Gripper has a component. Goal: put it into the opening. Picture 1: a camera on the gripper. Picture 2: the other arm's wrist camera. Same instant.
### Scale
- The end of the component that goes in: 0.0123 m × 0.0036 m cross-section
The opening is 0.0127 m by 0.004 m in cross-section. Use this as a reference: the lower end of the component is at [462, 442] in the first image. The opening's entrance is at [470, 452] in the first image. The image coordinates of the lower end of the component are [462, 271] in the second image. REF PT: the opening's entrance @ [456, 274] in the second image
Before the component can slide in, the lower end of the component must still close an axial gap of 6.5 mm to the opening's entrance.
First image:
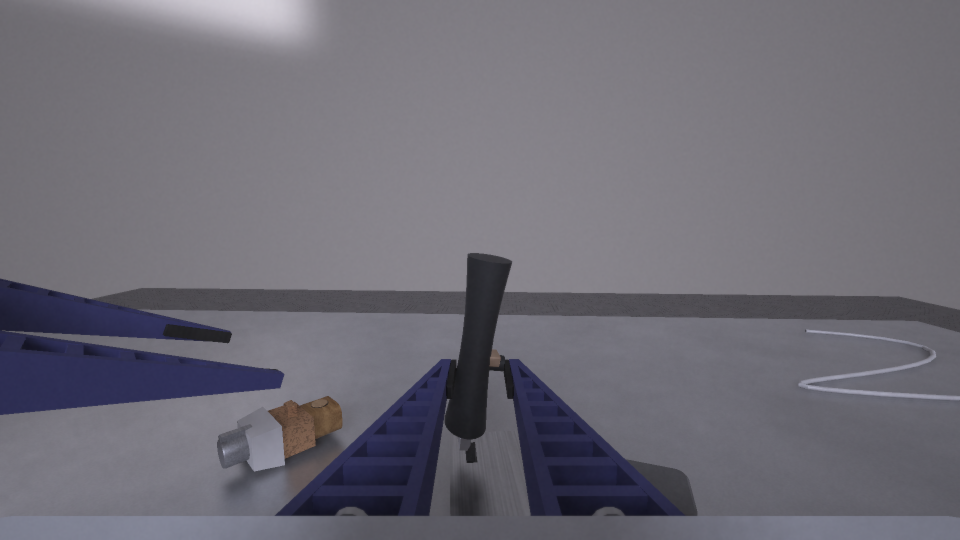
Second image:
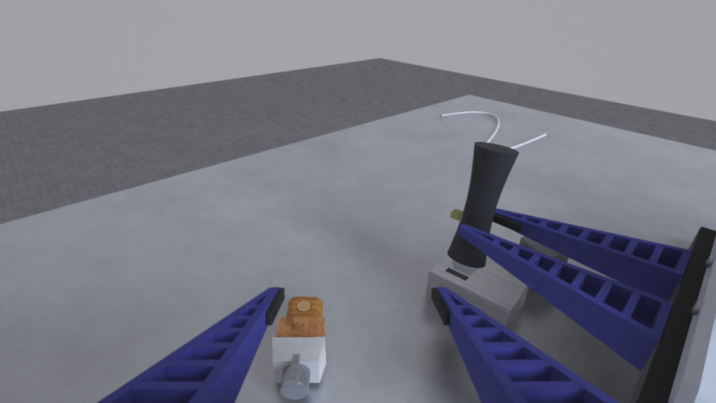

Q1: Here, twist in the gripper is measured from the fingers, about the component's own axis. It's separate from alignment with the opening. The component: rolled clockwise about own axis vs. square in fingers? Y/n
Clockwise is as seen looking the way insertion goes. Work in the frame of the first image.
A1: No
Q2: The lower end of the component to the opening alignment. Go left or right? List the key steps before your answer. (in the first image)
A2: Bottom at [462, 442], opening at [470, 452]
Gap along the axis ≈ 6.5 mm
Pushed straight in, it lands at [462, 459]
Its miss has a component of 8.8 px left
Scale that way ≈ 2.71 px/mm
Offset = 8.8 / 2.71 = 3.2 mm
Answer: Right
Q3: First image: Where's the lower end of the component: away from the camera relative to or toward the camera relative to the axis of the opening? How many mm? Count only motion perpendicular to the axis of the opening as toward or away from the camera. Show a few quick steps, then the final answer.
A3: The first image: bottom at [462, 442], opening at [470, 452]
The second image: bottom at [462, 271], opening at [456, 274]
Let g be the gap along the axis, d the offset away from the first image's camera, and s the offset to the right in the first image
s ≈ -3.2 mm
In the first image it looks 3.1 mm out along the axis: 0.84 g + 0.55 d + 0.01 s = 3.1
In the second image it looks 2.6 mm across the axis (right is positive): -0.92 d + 0.4 s = 2.6
Solving: g = 6.5 mm, d = -4.2 mm
Answer: Toward, 4.2 mm
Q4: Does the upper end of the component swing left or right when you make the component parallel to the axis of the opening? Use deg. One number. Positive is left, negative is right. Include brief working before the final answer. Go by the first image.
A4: Bottom at [462, 442]
50 mm back along its center line: [481, 309]
If it were straight, that would be at [461, 308]
The difference has a component of 20.9 px right
At about 2.92 px/mm, that's 20.9 / 2.92 = 7.2 mm
Its upper end leans asin(7.2 / 50) = 8° that way, so its bottom points left
Answer: 8
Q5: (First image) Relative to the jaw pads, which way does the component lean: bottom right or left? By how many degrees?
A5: Left, 8°
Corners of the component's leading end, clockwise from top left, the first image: [457, 435], [464, 435], [467, 450], [459, 450]
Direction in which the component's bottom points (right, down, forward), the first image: [-0.14, 0.98, 0.15]
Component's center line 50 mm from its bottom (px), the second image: [486, 183]
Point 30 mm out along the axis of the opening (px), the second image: [465, 228]
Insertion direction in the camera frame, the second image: [-0.01, 0.87, 0.49]
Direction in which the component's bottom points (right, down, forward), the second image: [-0.12, 0.91, 0.40]
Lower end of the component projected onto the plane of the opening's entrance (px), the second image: [460, 280]
